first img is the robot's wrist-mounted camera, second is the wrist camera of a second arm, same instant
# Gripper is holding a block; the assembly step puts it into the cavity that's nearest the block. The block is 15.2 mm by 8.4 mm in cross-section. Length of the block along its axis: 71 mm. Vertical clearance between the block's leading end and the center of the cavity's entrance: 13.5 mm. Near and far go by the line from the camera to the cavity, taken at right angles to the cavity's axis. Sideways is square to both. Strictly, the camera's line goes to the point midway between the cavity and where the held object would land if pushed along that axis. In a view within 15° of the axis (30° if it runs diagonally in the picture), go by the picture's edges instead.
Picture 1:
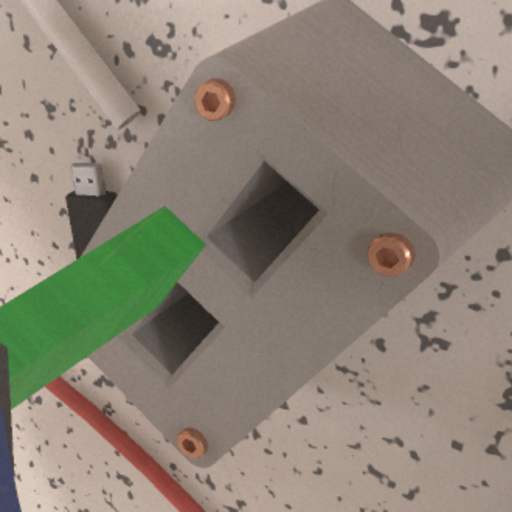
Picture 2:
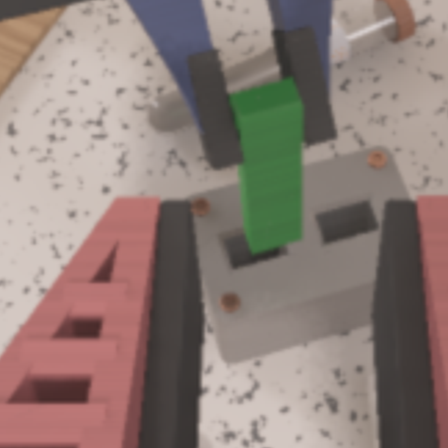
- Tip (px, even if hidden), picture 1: (164,255)
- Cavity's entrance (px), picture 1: (253,227)
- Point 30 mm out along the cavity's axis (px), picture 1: (134,311)
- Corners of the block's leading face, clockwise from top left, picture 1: (169,210), (202,242), (160,297), (129,268)
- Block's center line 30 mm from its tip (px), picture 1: (33,342)
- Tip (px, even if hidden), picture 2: (273,235)
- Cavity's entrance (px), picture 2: (255,244)
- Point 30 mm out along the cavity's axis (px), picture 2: (252,195)
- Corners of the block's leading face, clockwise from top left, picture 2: (247,232), (292,219), (299,239), (254,252)
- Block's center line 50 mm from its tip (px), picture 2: (268,144)
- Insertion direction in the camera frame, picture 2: [0.01, 0.51, 0.86]
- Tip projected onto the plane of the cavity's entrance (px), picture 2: (274,256)
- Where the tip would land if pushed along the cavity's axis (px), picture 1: (215,222)
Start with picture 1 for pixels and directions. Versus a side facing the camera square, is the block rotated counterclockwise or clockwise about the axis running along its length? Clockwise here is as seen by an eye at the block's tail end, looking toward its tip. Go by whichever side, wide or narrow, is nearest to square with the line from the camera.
Counterclockwise
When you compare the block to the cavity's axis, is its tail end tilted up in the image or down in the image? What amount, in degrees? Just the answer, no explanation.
0 deg
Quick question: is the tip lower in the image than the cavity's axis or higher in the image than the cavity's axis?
Higher
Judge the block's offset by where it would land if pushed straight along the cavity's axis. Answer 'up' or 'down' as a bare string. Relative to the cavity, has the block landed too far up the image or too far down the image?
up
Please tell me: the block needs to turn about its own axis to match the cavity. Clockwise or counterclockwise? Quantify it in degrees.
0 deg
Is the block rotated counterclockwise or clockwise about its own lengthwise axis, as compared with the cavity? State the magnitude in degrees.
0 deg
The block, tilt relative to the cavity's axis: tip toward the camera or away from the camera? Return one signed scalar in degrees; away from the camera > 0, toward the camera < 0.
1
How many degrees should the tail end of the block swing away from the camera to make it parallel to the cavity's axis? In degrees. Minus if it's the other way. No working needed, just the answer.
1
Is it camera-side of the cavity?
No.
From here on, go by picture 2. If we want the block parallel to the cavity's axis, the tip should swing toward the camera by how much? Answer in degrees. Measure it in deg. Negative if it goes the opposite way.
0
